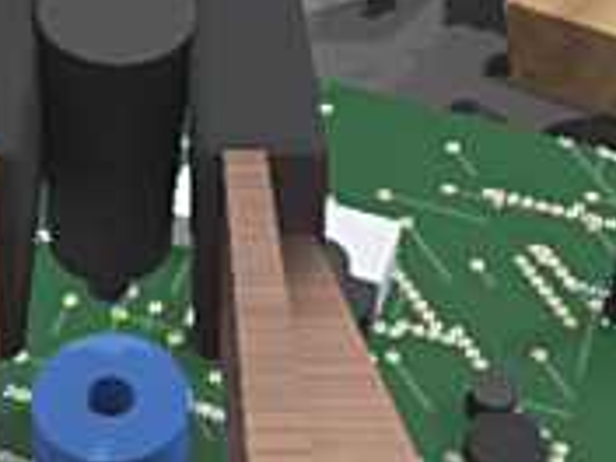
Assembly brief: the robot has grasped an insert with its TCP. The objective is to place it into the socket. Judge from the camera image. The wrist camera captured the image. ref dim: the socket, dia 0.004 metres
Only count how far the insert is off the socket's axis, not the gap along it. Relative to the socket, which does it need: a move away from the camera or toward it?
toward
